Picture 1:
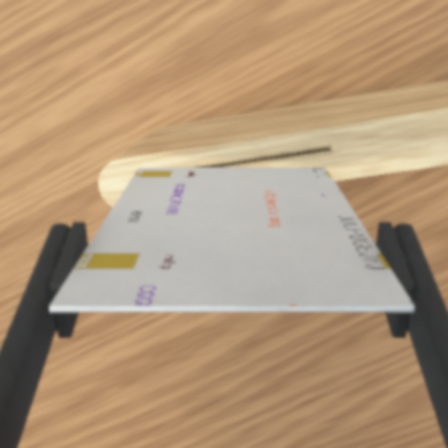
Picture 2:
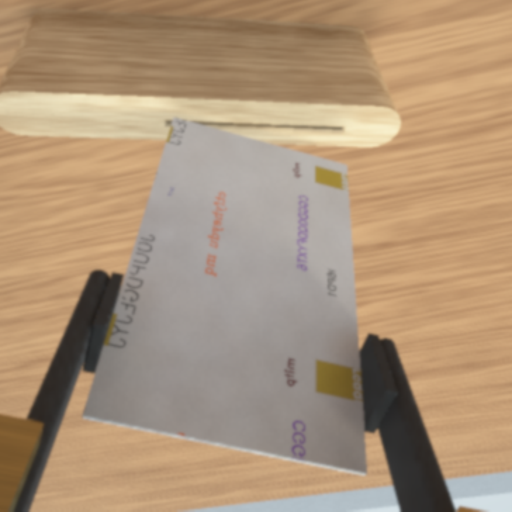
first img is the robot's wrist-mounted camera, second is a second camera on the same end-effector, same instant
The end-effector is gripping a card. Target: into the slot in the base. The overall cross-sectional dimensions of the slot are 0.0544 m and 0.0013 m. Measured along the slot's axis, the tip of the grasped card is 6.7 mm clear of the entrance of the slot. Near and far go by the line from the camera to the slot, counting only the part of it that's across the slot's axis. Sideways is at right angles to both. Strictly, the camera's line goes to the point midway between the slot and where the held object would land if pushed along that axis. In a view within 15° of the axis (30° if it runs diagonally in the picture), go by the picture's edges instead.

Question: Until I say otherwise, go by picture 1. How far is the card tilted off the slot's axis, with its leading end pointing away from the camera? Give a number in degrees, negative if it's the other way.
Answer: 5
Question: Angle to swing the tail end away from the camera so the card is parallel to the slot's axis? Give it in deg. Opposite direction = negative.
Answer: 5
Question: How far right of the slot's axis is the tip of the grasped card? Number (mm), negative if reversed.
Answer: -1
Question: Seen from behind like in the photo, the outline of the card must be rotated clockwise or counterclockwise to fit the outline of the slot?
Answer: counterclockwise
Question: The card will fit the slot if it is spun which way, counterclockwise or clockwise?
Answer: counterclockwise
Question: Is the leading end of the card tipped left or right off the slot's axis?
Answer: left
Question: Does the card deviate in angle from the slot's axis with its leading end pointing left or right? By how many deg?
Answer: 6° left
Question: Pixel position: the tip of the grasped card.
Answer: (232, 168)
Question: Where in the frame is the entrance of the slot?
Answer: (239, 163)
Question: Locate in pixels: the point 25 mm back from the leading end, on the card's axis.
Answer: (232, 193)
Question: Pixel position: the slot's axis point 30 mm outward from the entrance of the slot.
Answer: (224, 194)
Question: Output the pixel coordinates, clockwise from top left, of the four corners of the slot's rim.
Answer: (155, 173), (326, 147), (327, 152), (156, 177)
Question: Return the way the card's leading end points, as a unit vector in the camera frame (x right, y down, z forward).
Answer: [0.00, -0.09, 1.00]
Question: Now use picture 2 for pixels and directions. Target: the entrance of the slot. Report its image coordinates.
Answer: (256, 126)
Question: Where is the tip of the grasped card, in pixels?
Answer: (261, 141)
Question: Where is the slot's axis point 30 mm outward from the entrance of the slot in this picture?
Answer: (263, 198)
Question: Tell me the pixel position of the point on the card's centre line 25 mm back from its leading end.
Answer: (255, 203)
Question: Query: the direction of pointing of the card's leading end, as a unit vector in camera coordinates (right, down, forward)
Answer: [0.10, -0.69, 0.72]
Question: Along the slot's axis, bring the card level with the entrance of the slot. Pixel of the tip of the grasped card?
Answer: (260, 127)
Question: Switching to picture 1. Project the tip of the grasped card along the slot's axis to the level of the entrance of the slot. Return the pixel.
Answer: (235, 162)
